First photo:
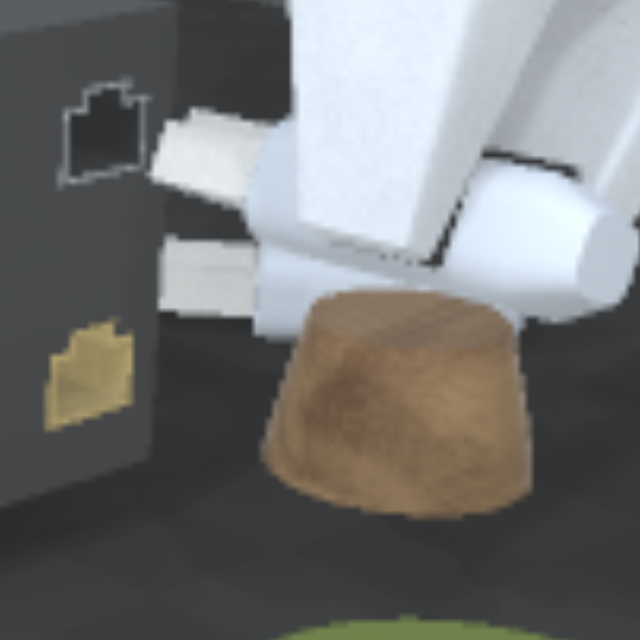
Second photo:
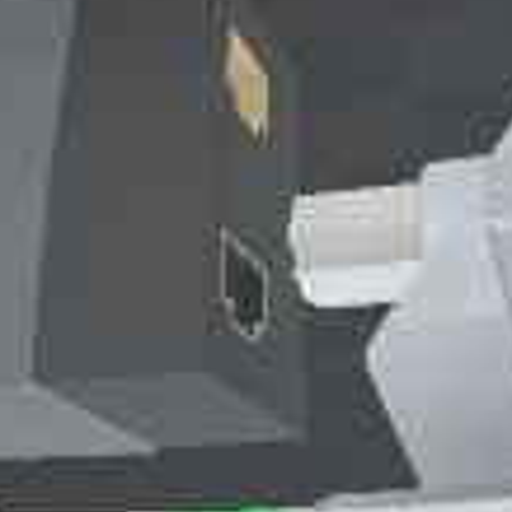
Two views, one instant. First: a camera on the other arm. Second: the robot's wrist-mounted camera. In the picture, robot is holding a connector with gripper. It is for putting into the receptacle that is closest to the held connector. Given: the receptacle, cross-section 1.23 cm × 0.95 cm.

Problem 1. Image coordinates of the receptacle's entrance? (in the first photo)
[104, 139]

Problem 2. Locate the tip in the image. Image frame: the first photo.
[188, 161]

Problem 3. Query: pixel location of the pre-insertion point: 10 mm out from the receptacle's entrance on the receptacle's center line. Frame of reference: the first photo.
[171, 158]

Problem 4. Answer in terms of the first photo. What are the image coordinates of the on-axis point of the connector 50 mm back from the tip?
[580, 254]

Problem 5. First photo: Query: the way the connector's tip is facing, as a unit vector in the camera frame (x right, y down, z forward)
[-0.63, -0.22, 0.75]

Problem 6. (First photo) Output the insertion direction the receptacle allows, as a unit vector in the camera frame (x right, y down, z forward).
[-0.64, -0.24, 0.73]

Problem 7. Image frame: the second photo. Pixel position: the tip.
[305, 253]

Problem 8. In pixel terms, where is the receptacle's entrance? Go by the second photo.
[244, 283]

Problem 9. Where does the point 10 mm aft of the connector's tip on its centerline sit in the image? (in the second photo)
[390, 244]

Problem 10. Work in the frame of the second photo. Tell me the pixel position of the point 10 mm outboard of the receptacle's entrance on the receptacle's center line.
[323, 273]

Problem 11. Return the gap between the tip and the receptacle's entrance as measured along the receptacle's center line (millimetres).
9.2 mm

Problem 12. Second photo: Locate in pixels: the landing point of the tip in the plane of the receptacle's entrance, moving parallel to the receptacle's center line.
[231, 262]

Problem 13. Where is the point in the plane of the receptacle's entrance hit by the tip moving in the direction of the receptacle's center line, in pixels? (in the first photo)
[127, 144]

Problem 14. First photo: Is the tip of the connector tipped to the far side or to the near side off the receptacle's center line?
far side

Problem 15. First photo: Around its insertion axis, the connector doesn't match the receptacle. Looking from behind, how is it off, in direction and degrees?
Clockwise by 23°

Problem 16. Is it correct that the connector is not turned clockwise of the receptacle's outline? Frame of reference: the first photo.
No

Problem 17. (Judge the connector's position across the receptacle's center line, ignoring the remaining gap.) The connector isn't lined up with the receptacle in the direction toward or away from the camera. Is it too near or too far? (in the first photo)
Too far

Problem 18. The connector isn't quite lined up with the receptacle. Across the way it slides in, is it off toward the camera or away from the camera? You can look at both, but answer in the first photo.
away

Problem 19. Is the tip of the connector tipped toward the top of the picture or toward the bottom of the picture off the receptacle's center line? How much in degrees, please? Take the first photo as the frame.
down, 1°

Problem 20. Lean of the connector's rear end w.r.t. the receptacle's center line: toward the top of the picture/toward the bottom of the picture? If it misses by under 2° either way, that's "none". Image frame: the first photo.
none
